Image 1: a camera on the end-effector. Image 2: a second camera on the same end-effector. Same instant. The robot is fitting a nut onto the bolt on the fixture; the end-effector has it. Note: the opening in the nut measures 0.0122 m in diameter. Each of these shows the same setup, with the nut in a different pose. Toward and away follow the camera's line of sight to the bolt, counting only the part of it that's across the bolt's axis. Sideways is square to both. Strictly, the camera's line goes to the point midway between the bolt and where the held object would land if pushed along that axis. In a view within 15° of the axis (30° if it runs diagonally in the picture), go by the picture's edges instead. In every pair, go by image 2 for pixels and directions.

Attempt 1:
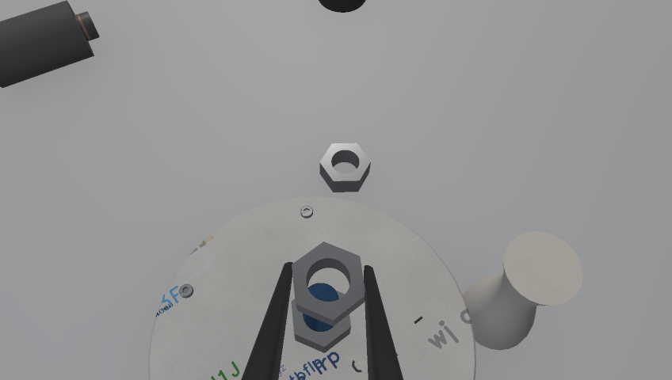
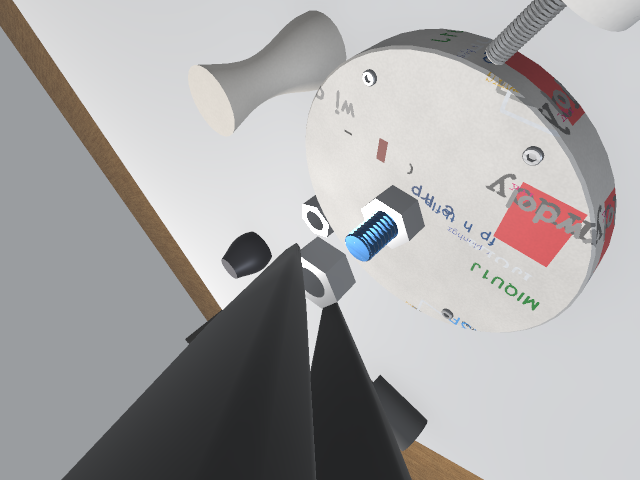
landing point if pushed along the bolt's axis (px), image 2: (353, 243)
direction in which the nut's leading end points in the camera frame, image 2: [0.63, -0.55, 0.54]
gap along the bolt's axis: 12 mm

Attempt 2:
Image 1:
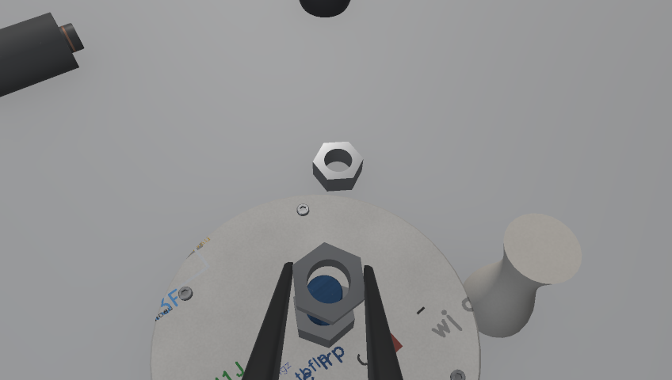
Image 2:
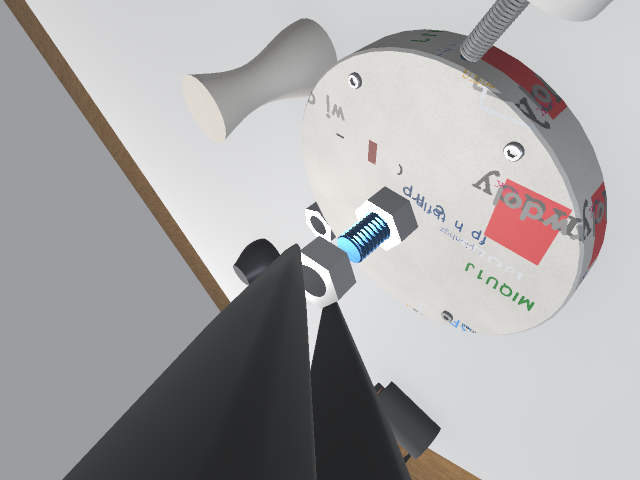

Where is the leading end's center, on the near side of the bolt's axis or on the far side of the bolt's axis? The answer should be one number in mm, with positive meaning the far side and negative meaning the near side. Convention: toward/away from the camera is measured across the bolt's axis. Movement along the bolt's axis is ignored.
-2
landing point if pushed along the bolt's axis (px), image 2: (349, 247)
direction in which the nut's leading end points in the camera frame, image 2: [0.61, -0.51, 0.61]
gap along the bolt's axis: 10 mm

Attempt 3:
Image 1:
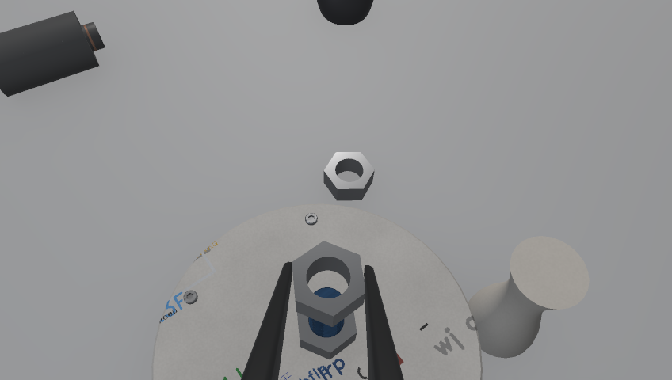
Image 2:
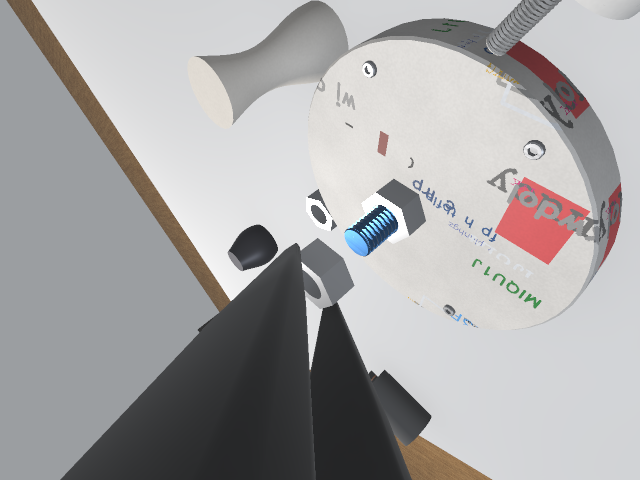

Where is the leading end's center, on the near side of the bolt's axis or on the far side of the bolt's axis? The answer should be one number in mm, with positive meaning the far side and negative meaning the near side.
0
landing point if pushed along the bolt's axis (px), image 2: (356, 243)
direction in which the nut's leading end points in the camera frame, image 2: [0.71, -0.56, 0.44]
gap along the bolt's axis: 13 mm

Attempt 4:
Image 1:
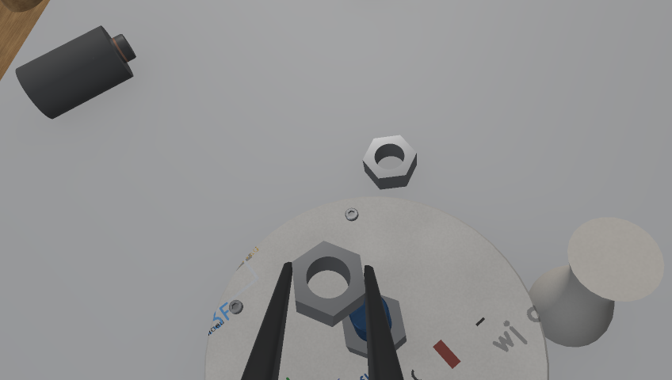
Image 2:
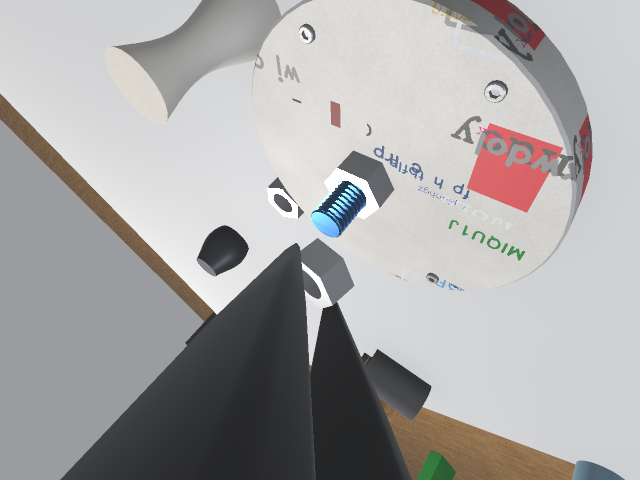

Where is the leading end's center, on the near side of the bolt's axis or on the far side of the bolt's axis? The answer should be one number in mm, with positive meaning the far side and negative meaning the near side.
8
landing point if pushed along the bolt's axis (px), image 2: (340, 252)
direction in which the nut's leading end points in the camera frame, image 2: [0.71, -0.56, 0.44]
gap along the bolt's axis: 6 mm

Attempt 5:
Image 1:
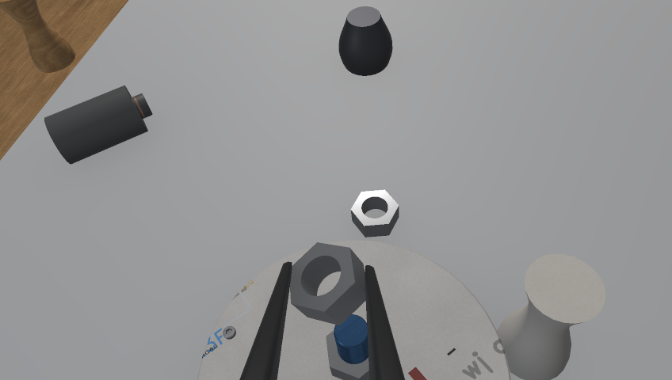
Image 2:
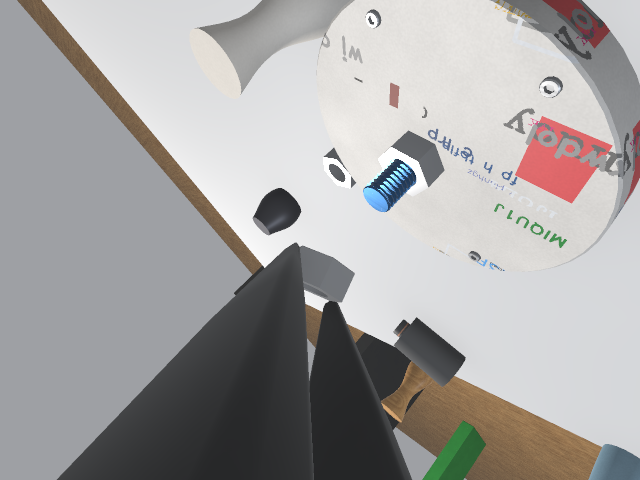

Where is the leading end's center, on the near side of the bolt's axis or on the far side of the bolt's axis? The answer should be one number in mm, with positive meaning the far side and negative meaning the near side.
1
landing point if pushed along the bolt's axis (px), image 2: (378, 205)
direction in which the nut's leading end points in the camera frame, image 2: [0.43, -0.87, 0.24]
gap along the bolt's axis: 28 mm
